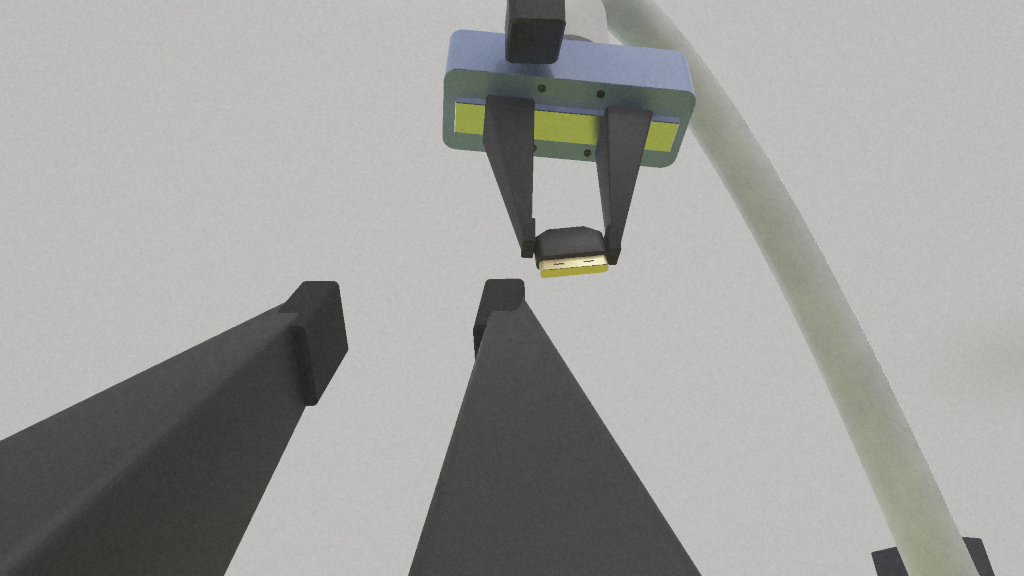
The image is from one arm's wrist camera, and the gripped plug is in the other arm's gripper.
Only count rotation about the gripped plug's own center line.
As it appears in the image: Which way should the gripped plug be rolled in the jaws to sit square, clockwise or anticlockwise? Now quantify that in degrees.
7° clockwise

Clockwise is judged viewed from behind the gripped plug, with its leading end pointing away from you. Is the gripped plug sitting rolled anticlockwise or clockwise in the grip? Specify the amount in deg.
7° clockwise

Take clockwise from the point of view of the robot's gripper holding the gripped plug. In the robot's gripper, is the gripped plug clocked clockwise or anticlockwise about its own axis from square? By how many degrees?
7° clockwise

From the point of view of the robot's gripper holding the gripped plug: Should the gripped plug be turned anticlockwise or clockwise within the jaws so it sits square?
anticlockwise
